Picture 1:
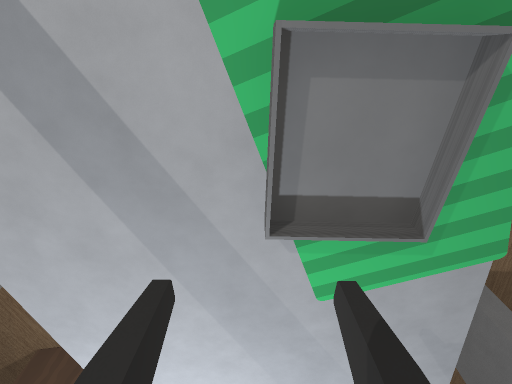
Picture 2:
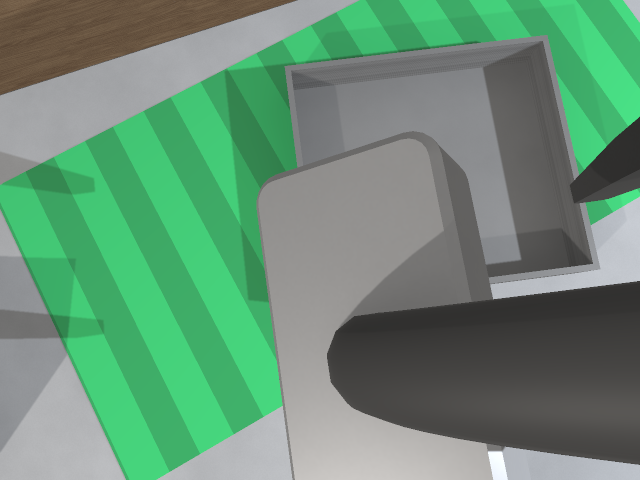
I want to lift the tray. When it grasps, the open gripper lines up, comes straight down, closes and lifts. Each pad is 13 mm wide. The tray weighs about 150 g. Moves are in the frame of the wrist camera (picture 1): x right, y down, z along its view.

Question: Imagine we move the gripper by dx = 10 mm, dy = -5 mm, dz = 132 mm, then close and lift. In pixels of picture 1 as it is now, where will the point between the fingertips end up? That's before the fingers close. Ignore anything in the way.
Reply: (265, 229)

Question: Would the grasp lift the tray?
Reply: No.

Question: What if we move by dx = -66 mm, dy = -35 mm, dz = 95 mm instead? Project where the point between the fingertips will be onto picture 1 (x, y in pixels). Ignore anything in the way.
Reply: (173, 200)

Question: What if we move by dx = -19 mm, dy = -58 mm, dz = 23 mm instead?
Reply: (217, 159)
